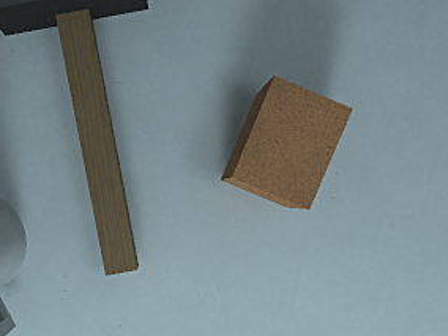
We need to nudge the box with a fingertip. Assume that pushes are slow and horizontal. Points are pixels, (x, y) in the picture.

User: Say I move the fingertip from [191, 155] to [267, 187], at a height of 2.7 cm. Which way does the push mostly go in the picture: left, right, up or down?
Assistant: right

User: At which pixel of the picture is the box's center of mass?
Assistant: [281, 147]

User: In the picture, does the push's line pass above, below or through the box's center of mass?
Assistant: Below it

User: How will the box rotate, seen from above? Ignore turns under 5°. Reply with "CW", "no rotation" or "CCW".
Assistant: CCW
